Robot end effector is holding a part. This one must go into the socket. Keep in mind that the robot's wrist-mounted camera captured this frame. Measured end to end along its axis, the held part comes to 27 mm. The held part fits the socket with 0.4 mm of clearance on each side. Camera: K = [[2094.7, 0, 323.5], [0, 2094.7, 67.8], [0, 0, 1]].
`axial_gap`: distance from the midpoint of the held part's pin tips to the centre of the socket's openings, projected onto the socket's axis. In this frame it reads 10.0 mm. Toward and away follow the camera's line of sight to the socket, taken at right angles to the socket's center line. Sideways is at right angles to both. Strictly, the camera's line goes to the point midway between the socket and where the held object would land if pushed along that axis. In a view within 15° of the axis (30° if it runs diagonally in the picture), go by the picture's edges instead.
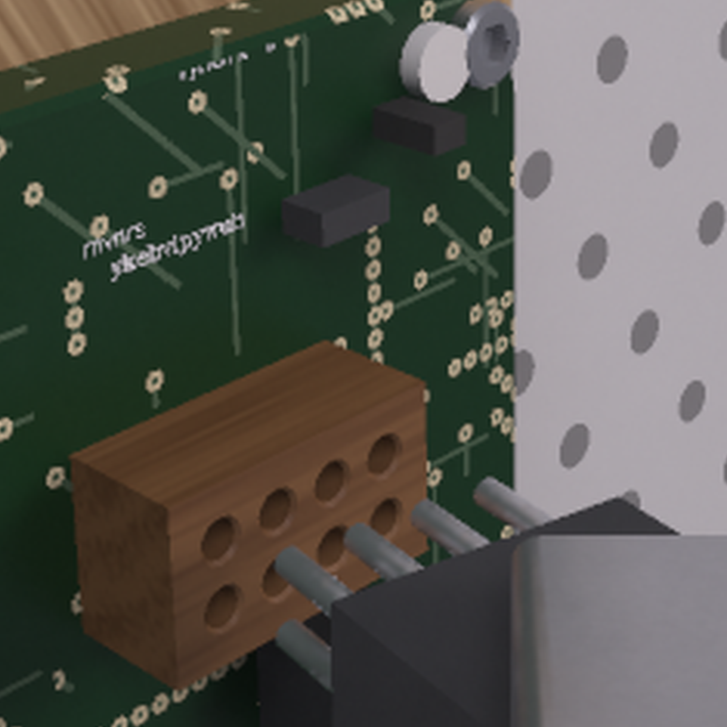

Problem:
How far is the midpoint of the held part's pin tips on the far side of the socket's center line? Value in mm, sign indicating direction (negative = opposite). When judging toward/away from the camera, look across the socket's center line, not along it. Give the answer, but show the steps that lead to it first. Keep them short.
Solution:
Leading end at [390, 561], socket at [306, 530]
Gap along the axis ≈ 10.0 mm
Pushed straight in, it lands at [282, 506]
Its miss has a component of 32.2 px towards the camera
Scale that way ≈ 9.53 px/mm
Offset = 32.2 / 9.53 = 3.4 mm
Answer: -3.4
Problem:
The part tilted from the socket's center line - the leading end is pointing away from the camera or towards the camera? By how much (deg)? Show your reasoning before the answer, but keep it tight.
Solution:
Leading end at [390, 561]
10 mm back along its center line: [486, 634]
If it were straight, that would be at [509, 622]
The difference has a component of 13.3 px towards the camera
At about 9.4 px/mm, that's 13.3 / 9.4 = 1.4 mm
Its back end leans asin(1.4 / 10) = 8° that way, so its leading end points away from the camera
Answer: away, 8°
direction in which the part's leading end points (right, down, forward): [-0.55, -0.25, 0.80]
